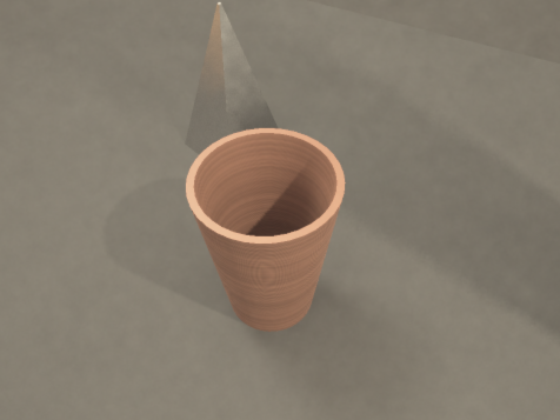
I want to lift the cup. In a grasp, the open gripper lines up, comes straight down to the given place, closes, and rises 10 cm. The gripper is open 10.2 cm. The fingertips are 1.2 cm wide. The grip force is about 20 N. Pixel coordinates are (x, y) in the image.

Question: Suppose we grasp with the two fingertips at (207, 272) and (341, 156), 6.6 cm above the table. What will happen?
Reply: It's held firmly, and lifts cleanly.
